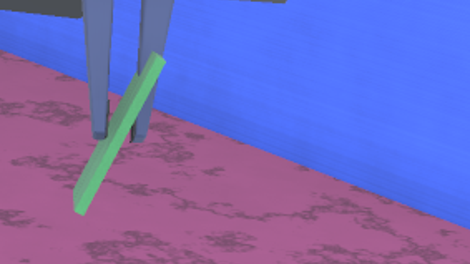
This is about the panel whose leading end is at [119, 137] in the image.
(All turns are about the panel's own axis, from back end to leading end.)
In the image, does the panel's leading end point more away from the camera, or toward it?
toward
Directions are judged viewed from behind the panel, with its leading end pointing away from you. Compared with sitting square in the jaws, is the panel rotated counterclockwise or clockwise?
counterclockwise
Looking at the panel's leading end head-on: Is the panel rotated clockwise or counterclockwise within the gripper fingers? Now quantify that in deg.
clockwise, 24 degrees
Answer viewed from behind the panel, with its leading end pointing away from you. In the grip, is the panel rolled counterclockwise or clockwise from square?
counterclockwise
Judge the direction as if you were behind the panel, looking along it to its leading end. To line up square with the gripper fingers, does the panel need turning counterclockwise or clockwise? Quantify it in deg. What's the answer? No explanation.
clockwise, 24 degrees
